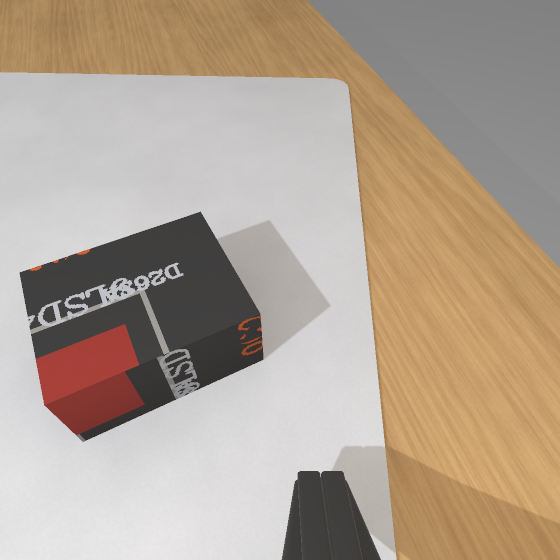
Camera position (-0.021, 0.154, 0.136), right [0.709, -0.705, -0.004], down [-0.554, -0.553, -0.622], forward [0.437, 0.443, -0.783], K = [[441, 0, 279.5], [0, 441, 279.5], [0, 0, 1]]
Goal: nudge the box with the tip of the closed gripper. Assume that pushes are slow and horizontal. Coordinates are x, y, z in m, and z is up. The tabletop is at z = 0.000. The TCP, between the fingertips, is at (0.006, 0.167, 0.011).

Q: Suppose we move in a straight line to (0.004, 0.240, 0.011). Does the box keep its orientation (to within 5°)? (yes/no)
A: yes

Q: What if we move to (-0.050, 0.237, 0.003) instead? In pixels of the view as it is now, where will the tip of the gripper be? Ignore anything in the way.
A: (9, 460)
